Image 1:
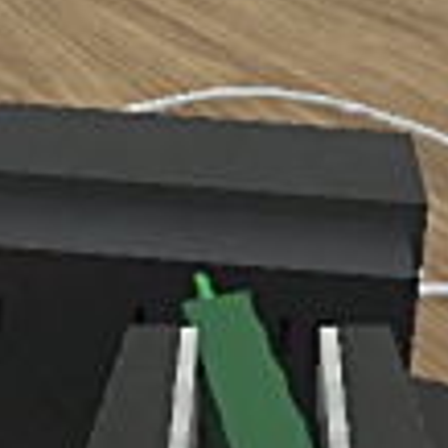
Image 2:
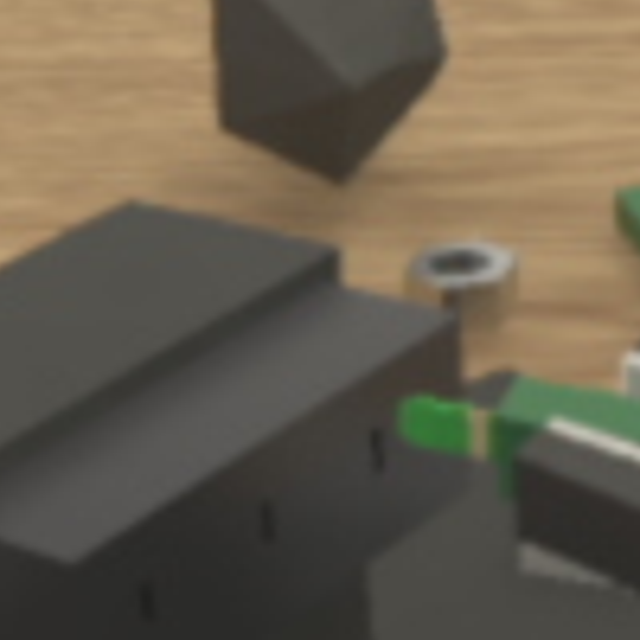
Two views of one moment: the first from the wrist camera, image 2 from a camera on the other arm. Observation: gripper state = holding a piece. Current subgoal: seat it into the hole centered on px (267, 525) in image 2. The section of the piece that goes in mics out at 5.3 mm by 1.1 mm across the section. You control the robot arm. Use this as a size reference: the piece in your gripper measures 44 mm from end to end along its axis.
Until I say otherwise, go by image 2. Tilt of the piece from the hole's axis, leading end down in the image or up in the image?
down
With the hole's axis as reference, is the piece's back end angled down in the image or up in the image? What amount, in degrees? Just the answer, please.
5° up
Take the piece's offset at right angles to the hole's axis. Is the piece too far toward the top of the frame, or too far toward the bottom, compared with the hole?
Too far toward the top
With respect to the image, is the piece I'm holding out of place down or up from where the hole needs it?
up
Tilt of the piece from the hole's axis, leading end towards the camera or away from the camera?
towards
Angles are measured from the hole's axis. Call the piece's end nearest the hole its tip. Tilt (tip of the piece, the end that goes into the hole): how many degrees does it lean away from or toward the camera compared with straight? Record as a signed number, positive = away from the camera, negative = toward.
-15°
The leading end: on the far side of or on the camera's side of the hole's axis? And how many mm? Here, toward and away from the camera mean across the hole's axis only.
0.1 mm to the far side
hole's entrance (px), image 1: (140,325)
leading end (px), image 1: (199,287)
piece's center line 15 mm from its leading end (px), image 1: (227,360)
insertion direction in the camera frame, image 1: [0.04, -0.30, 0.95]
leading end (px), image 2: (402,417)
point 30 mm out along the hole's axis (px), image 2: (524,604)
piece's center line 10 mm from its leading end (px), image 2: (502,435)
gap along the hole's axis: 11.4 mm
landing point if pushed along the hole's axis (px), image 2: (307,391)
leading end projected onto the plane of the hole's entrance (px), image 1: (207,246)
